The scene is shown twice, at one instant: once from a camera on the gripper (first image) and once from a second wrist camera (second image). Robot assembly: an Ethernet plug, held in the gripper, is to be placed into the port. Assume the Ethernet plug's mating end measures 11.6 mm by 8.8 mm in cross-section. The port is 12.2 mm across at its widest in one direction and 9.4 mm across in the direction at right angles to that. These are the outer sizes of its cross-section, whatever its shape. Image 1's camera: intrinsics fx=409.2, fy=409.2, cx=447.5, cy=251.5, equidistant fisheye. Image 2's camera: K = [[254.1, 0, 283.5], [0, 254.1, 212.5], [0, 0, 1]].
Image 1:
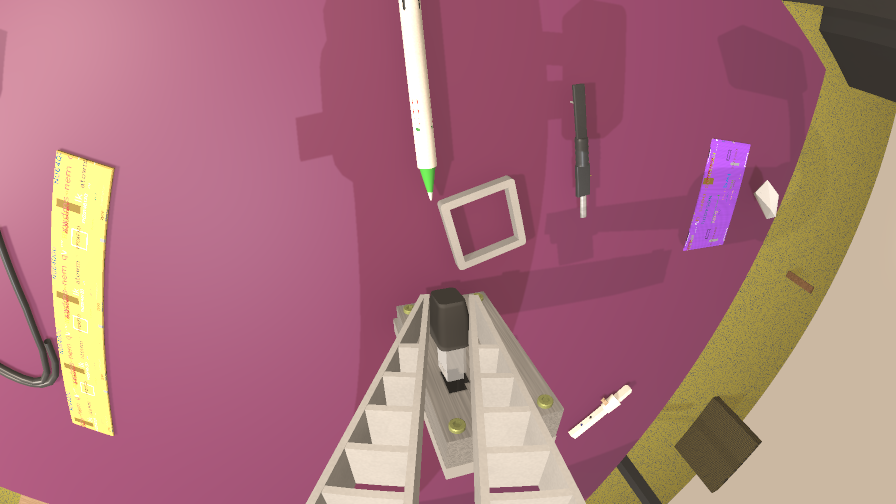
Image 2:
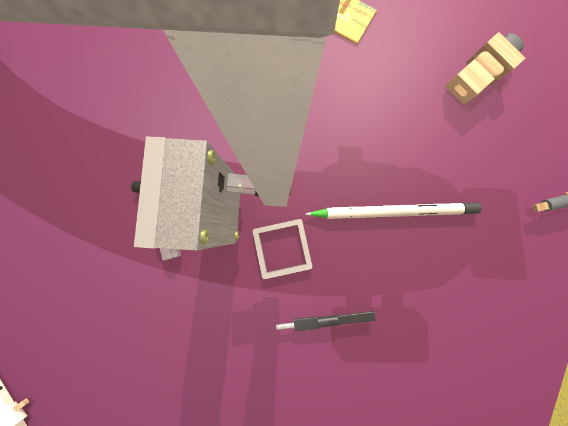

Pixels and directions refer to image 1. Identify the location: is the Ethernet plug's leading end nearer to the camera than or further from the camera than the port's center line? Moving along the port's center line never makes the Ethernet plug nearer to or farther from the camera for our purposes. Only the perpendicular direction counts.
Further
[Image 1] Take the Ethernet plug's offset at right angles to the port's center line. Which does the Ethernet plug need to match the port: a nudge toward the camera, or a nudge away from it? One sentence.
It needs a nudge toward the camera.
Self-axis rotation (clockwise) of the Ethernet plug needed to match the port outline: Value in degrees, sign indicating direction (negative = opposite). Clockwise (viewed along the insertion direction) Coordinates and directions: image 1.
1
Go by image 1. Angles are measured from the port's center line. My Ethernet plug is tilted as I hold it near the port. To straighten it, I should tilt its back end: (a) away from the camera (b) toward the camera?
b
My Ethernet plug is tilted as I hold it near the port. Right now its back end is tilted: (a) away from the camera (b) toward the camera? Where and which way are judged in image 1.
a
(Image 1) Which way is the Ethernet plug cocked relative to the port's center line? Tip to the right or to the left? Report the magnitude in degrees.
Right, 3°
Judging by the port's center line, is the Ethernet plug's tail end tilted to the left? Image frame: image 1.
Yes
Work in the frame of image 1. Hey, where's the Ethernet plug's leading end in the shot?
(451, 372)
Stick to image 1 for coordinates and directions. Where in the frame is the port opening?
(453, 380)
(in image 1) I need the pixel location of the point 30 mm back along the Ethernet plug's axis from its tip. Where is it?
(447, 304)
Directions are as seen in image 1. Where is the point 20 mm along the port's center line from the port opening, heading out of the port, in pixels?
(454, 342)
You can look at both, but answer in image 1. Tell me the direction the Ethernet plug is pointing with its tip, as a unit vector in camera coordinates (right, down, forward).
[0.04, 0.95, 0.32]
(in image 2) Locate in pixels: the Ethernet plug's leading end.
(227, 181)
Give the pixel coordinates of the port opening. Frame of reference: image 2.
(221, 181)
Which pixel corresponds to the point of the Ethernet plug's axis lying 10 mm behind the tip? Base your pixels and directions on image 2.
(246, 183)
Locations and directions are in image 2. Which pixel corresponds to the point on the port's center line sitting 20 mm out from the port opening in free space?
(259, 183)
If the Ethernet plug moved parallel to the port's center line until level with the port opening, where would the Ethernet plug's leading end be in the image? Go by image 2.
(222, 181)
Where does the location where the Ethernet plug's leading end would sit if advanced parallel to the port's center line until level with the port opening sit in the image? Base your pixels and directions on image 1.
(450, 377)
